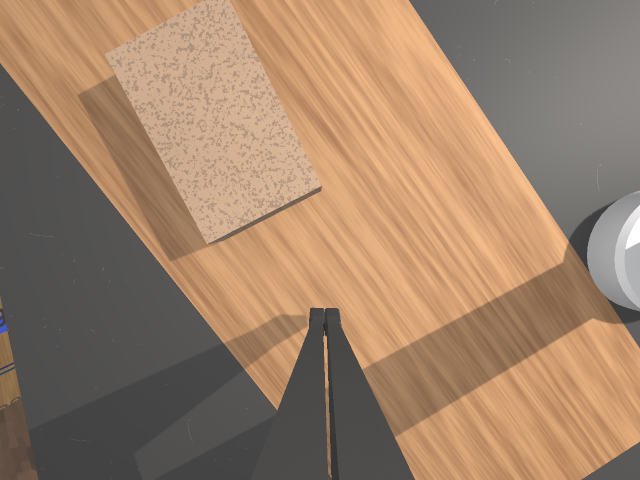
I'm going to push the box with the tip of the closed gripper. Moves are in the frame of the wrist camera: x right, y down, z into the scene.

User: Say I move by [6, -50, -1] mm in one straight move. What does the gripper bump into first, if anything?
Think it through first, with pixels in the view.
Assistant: Path of the gripper's tip: [324, 314] to [333, 240]
Height above the table: 17 mm to 13 mm
Nothing is in the way.
Answer: Nothing
